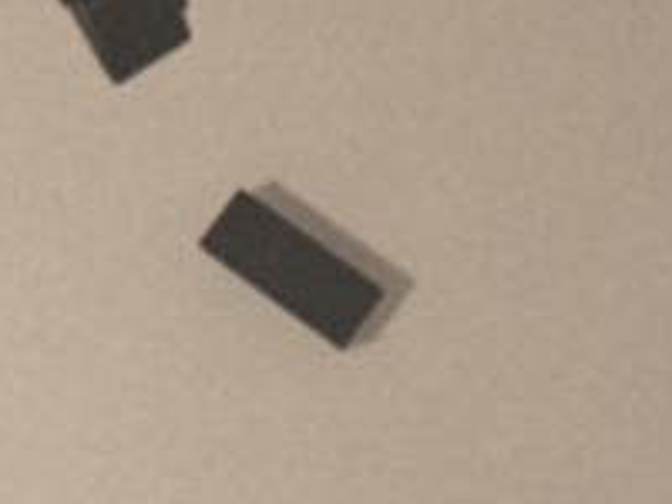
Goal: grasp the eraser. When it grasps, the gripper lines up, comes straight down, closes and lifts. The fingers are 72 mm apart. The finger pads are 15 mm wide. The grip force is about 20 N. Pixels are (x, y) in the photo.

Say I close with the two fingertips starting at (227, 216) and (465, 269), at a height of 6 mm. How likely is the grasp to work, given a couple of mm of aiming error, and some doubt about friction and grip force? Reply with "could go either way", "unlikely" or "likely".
unlikely
